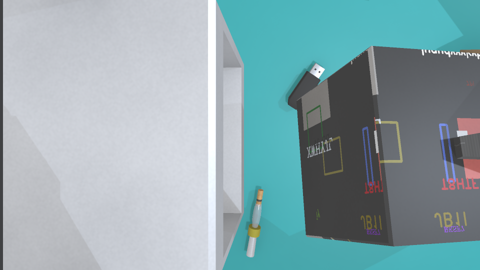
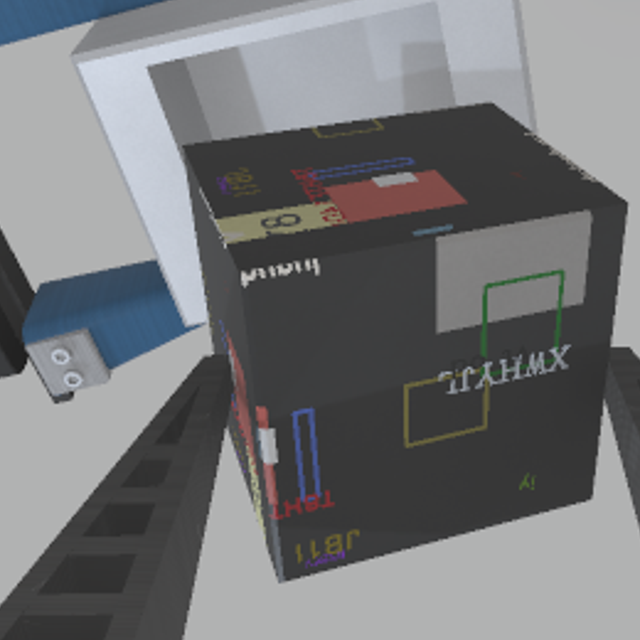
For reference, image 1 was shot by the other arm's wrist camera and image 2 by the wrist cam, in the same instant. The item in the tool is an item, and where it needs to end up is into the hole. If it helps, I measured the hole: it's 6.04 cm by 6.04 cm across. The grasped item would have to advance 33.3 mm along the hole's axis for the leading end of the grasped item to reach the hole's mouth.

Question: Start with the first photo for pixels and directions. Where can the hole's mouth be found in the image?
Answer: (234, 141)

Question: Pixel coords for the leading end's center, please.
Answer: (332, 156)

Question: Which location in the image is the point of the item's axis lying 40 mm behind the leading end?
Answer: (430, 155)

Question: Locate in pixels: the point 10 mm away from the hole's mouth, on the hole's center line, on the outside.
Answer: (263, 141)

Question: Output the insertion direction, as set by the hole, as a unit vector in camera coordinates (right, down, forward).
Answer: [-1.00, 0.00, 0.09]

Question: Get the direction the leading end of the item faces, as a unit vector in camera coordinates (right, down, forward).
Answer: [-0.97, -0.01, -0.25]

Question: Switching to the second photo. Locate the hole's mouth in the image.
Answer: (327, 169)

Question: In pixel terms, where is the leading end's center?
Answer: (349, 263)

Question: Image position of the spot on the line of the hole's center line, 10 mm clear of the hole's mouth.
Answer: (324, 190)

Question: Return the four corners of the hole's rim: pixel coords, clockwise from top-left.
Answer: (145, 66), (436, 0), (485, 259), (237, 306)

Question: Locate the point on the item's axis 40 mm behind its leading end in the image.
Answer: (422, 372)

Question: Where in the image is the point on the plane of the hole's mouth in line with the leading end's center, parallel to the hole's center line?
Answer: (354, 185)

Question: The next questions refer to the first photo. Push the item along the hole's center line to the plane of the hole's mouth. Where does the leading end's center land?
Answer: (235, 155)

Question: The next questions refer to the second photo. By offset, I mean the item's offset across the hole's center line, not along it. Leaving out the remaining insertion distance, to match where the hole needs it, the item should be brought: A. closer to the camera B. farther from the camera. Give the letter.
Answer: A

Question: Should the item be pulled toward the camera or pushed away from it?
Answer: pulled

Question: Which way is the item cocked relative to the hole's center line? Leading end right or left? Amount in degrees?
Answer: Left, 18 deg

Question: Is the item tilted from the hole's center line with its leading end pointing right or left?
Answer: Left

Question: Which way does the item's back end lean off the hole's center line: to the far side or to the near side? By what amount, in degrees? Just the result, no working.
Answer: Near side, 6 deg

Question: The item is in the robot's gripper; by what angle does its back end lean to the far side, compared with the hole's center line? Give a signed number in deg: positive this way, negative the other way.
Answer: -6

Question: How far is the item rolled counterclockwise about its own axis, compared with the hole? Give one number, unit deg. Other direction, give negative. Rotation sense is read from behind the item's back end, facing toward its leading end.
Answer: -12

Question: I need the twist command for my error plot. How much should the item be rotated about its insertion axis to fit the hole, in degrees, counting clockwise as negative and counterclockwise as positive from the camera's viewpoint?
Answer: 12°

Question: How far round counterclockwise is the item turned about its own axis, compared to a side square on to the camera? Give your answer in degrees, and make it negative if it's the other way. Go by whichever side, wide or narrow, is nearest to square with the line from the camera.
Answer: -27

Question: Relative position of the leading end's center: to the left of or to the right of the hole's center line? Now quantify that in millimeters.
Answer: Right, 6 mm

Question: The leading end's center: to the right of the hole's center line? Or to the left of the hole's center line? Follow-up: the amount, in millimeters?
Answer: Right, 6 mm
